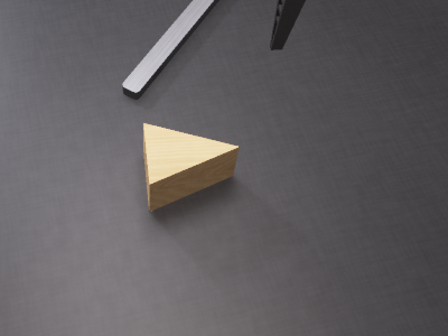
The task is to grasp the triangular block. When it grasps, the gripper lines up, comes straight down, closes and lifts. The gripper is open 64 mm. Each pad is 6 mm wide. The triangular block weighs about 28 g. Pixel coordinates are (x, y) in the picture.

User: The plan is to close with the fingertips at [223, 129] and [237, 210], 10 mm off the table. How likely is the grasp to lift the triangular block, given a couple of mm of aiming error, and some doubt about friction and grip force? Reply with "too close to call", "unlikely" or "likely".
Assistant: likely
